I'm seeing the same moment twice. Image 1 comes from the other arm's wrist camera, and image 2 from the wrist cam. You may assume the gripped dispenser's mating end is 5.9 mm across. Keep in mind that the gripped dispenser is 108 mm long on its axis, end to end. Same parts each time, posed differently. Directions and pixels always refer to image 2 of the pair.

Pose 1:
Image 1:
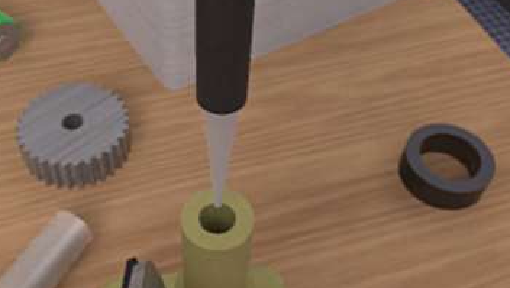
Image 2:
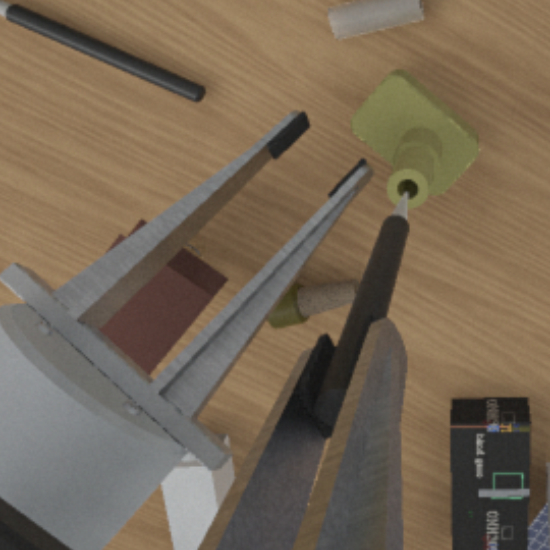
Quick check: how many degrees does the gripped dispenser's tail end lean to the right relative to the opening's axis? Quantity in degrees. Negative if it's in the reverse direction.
0
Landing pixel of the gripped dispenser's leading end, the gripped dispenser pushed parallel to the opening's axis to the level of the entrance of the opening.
(407, 189)
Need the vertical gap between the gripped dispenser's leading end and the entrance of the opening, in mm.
4.5

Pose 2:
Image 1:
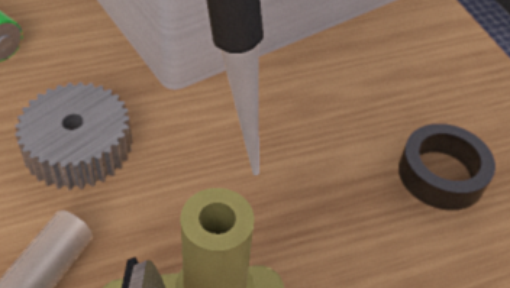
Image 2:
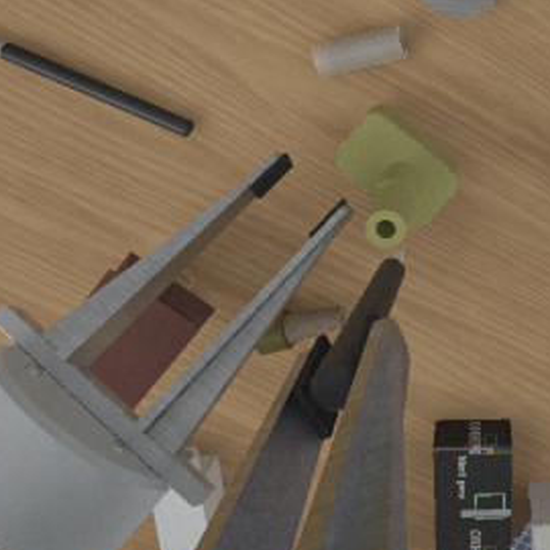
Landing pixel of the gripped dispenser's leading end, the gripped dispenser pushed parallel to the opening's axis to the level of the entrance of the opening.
(405, 237)
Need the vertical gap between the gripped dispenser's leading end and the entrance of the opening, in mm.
10.4
